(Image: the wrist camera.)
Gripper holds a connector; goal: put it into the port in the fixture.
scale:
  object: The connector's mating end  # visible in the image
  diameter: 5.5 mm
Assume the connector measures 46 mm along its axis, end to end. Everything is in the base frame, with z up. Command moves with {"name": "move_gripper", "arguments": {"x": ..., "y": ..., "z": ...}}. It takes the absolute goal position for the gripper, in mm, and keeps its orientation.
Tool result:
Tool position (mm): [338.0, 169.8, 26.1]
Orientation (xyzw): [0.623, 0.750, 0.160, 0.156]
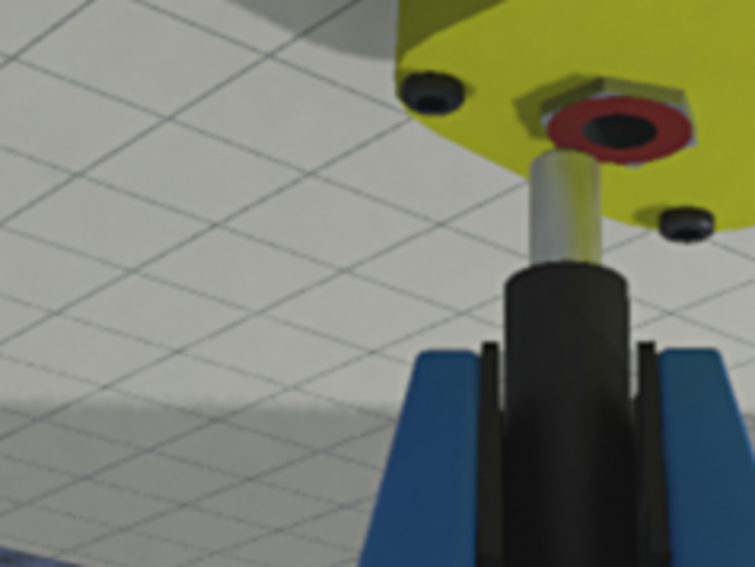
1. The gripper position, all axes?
[338.0, 169.8, 26.1]

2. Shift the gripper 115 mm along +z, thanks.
{"name": "move_gripper", "arguments": {"x": 338.0, "y": 169.8, "z": 141.1}}

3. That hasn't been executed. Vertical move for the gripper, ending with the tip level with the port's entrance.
{"name": "move_gripper", "arguments": {"x": 338.0, "y": 169.8, "z": 22.2}}

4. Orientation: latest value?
[0.623, 0.750, 0.160, 0.156]
